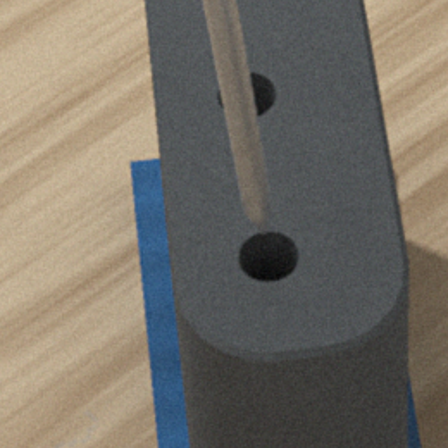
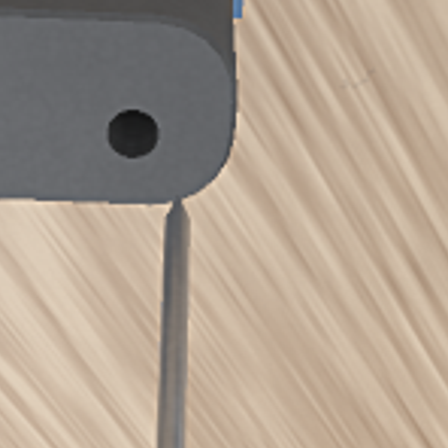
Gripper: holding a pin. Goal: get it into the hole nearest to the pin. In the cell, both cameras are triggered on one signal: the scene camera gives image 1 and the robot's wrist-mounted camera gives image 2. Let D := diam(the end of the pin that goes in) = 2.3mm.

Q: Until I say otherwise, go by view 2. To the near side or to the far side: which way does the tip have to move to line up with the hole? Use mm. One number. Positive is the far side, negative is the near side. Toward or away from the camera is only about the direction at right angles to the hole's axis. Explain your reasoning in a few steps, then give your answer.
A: View 2: tip at (178, 197), hole at (133, 134)
View 1: tip at (263, 232), hole at (268, 256)
Let g be the gap along the axis, d the offset away from view 2's camera, and s the offset to the right in view 2
s ≈ 4.2 mm
In view 2 it looks 5.1 mm out along the axis: 0.48 g + 0.87 d - 0.03 s = 5.1
In view 1 it looks 1.8 mm out along the axis: 0.56 g - 0.08 d - 0.82 s = 1.8
Solving: g = 9.5 mm, d = 0.8 mm
Answer: -0.8
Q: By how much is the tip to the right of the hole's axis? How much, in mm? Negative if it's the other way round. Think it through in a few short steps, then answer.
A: Tip at (178, 197), hole at (133, 134)
Gap along the axis ≈ 9.5 mm
Pushed straight in, it lands at (178, 142)
Its miss has a component of 45.2 px right
Scale that way ≈ 10.82 px/mm
Offset = 45.2 / 10.82 = 4.2 mm
Answer: 4.2
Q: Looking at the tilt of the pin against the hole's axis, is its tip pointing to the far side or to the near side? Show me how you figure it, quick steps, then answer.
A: If it were straight, the pin would be seen about 31° from end-on
It's seen about 35° from end-on
Its back end leans 35 - 31 = 4° to the far side, so its tip points to the near side
Answer: near side
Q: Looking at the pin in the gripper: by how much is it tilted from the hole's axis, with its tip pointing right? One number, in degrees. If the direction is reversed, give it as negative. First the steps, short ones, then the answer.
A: Tip at (178, 197)
20 mm back along its center line: (173, 350)
If it were straight, that would be at (178, 335)
The difference has a component of 4.2 px left
At about 12.57 px/mm, that's 4.2 / 12.57 = 0.3 mm
Its back end leans asin(0.3 / 20) = 1° that way, so its tip points right
Answer: 1
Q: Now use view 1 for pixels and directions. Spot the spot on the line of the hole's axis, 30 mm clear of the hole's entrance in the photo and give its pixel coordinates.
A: (256, 19)
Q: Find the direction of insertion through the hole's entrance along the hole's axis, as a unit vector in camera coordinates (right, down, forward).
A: [-0.03, 0.66, 0.75]
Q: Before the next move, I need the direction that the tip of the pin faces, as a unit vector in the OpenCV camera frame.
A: [0.05, 0.66, 0.75]
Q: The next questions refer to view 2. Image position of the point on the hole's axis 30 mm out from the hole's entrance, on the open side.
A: (125, 330)
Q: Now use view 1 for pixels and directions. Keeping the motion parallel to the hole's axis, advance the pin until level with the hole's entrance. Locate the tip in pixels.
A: (266, 301)
